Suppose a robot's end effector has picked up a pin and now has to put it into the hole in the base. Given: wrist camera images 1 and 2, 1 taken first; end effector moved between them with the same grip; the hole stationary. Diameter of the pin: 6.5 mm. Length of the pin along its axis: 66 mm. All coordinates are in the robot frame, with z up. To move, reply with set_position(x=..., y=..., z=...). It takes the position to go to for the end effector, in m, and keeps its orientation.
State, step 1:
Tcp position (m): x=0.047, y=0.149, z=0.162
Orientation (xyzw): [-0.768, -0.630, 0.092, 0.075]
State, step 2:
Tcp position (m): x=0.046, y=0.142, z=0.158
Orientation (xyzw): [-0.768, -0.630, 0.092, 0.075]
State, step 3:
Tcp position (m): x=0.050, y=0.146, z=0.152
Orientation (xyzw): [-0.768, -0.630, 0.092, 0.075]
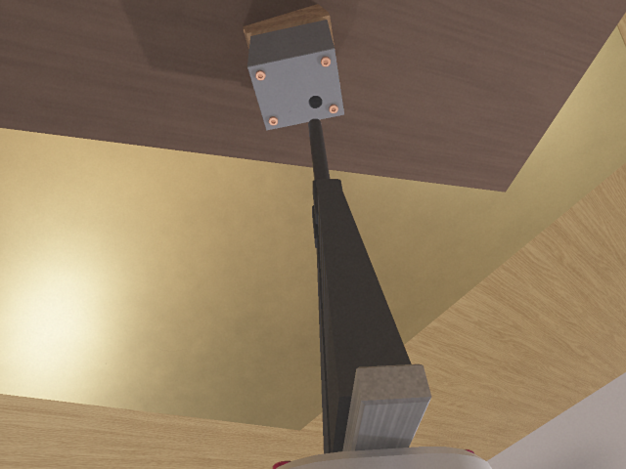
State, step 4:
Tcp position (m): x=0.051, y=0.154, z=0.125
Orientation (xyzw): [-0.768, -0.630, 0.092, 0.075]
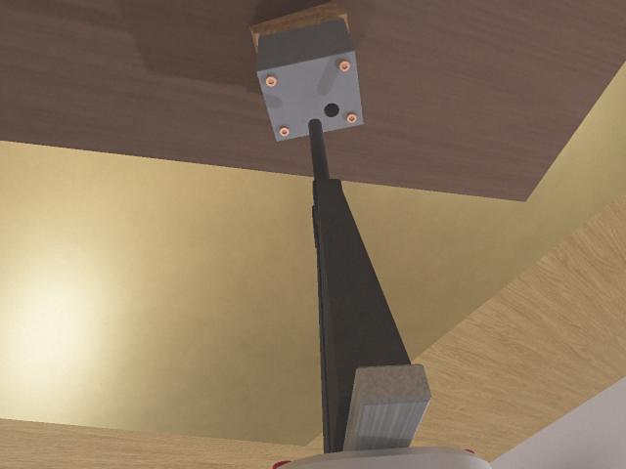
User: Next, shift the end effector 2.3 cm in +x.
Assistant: set_position(x=0.074, y=0.154, z=0.125)
